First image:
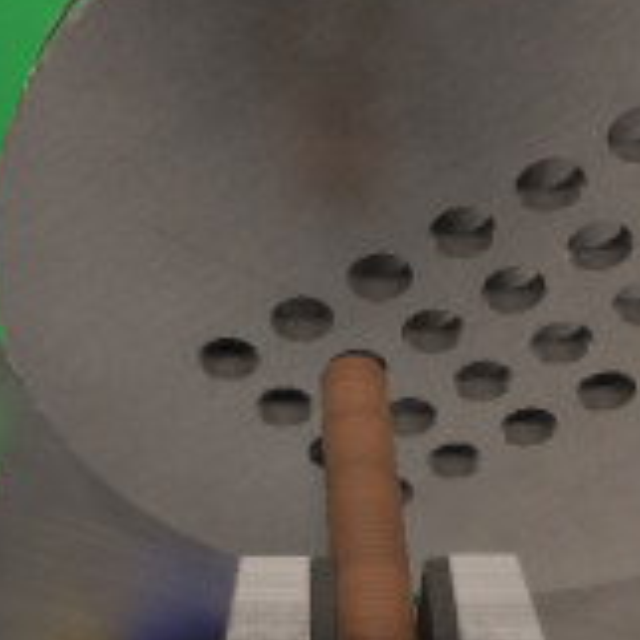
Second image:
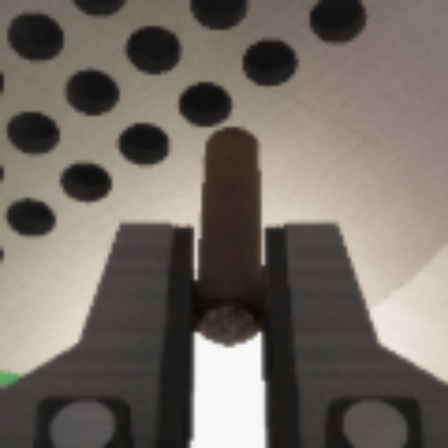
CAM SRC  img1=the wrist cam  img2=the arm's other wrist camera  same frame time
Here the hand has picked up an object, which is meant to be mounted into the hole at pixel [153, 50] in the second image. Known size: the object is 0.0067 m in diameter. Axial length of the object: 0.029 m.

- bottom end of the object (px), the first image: (352, 373)
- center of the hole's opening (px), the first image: (433, 331)
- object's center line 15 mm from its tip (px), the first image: (364, 512)
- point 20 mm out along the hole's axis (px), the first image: (458, 491)
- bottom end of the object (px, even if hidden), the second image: (232, 146)
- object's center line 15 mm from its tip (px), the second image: (230, 228)
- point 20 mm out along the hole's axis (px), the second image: (141, 141)
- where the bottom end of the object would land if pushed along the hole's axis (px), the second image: (232, 94)
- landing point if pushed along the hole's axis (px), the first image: (346, 288)

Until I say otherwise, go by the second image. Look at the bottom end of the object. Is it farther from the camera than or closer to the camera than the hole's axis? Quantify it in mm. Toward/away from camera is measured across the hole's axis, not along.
6.1 mm farther

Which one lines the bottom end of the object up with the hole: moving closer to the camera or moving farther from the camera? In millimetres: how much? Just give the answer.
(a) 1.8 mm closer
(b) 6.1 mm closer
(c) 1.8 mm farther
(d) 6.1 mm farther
b

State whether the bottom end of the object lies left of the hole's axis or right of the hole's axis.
right
